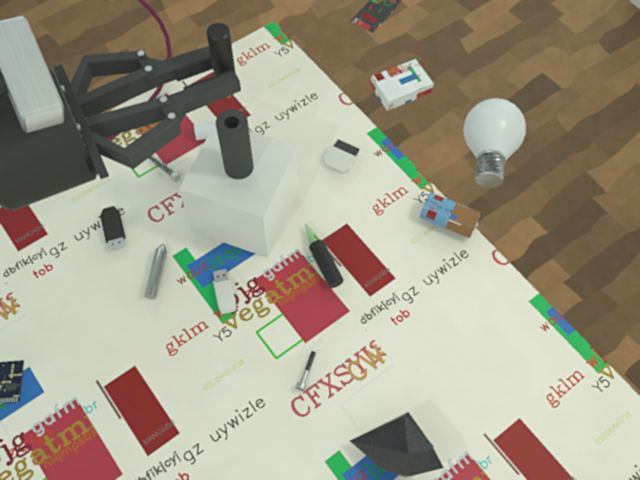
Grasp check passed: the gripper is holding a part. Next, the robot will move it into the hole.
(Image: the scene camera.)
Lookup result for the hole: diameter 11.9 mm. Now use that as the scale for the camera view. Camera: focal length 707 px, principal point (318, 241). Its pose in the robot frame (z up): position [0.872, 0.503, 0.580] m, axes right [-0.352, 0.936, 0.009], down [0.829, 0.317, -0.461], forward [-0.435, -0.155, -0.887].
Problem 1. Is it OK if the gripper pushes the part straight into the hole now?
Not yet. Move the part 1 mm left and 3 mm farther from the camera. Then guide it straight in.

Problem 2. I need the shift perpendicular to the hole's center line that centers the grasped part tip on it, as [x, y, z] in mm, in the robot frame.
[-2.3, -2.3, 0.0]

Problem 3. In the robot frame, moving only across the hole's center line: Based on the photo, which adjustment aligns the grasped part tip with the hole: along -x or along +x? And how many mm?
2 mm -x

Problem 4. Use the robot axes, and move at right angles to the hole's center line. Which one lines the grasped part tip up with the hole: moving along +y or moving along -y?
-y

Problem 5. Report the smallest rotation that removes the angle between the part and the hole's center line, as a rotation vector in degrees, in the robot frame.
[0, 0, 0]

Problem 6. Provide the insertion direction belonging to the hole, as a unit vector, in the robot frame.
[0.00, 0.00, -1.00]

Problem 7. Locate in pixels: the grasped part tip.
(228, 96)

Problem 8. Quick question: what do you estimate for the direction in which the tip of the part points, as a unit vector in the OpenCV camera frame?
[-0.01, 0.46, 0.89]

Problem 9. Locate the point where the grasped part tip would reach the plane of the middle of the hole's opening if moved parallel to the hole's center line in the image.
(233, 125)

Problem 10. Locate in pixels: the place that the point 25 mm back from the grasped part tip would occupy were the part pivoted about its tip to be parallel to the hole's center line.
(224, 73)

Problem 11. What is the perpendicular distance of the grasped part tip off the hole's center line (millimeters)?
3
